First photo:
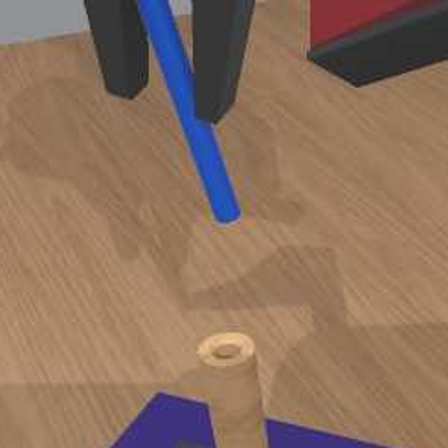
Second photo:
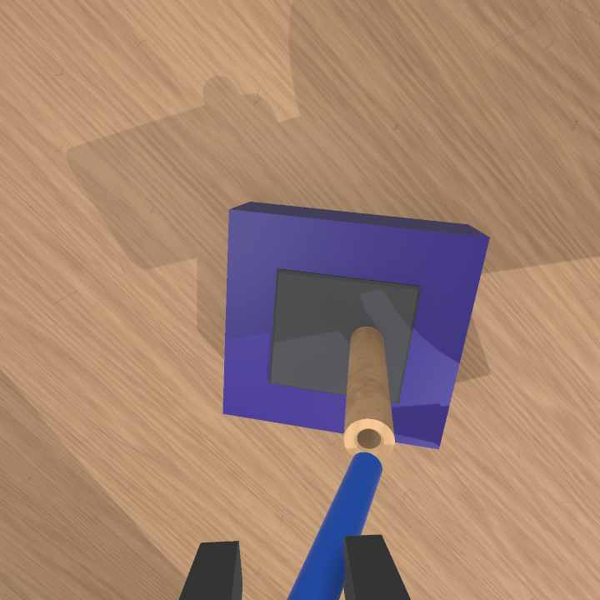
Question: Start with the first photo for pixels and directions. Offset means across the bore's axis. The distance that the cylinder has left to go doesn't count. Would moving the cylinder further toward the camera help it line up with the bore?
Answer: Yes

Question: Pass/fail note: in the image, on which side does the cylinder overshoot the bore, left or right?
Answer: Right

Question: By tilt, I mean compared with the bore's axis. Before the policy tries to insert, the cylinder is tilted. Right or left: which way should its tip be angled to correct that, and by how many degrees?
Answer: Left, 11.0 degrees

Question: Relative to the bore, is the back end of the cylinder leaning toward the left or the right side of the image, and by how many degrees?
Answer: Toward the left side, 11.0 degrees

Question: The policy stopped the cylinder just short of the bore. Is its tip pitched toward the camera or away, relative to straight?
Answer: Its tip is pitched toward the camera.
